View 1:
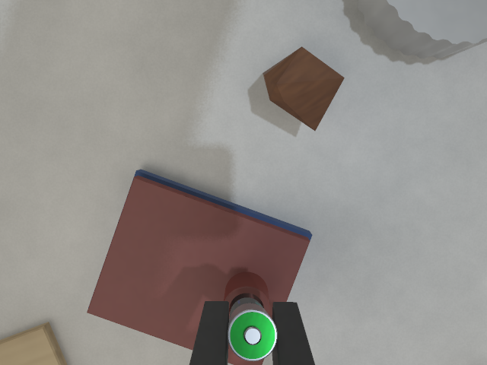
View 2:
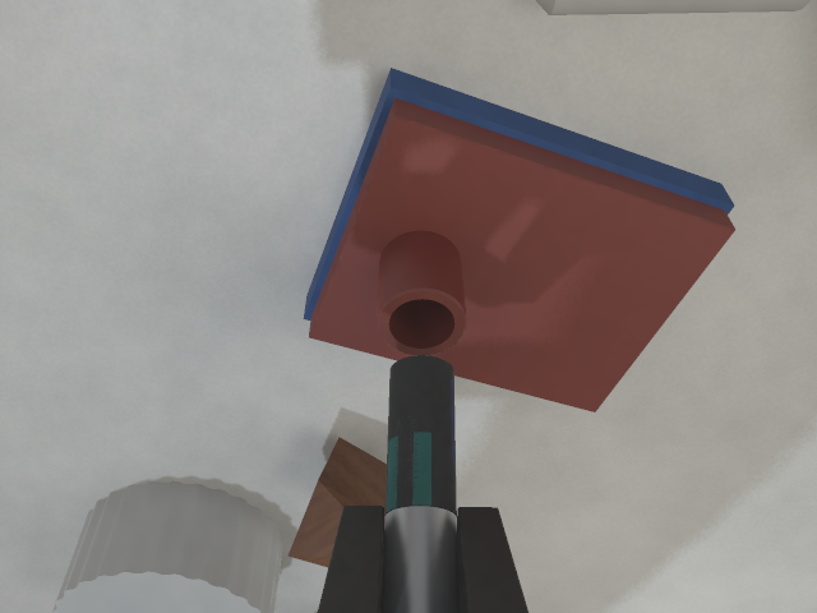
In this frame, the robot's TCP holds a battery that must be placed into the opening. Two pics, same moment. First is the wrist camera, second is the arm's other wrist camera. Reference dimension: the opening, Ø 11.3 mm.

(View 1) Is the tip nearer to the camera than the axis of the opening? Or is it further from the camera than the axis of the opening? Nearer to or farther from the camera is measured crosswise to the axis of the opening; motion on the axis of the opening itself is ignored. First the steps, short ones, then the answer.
View 1: tip at [247, 315], opening at [246, 310]
View 2: tip at [421, 369], opening at [421, 324]
Let g be the gap along the axis, d the offset away from view 1's camera, and s the offset to the right in view 1
s ≈ 0.2 mm
In view 1 it looks 1.5 mm out along the axis: 0.35 g + 0.94 d = 1.5
In view 2 it looks 7.4 mm out along the axis: 0.66 g - 0.75 d - 0.02 s = 7.4
Solving: g = 9.2 mm, d = -1.8 mm
Final answer: nearer
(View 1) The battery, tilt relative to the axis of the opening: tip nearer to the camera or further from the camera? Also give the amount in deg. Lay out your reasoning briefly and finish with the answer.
If it were straight, the battery would be seen about 21° from end-on
It's seen about 5° from end-on
Its rear end leans 21 - 5 = 16° nearer to the camera, so its tip points further from the camera
Final answer: 16° further
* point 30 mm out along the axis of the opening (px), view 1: [246, 352]
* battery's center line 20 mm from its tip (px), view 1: [249, 322]
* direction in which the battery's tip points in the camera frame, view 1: [-0.02, 0.18, 0.98]
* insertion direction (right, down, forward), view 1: [0.00, -0.09, 1.00]
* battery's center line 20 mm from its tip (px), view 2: [421, 486]
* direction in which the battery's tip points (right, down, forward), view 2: [0.02, -0.83, 0.56]
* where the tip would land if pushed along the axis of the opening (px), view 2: [420, 332]
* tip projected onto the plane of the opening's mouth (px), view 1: [247, 304]
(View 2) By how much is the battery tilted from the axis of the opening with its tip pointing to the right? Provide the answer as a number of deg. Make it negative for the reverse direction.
2
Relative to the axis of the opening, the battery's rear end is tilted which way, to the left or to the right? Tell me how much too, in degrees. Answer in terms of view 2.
2° left
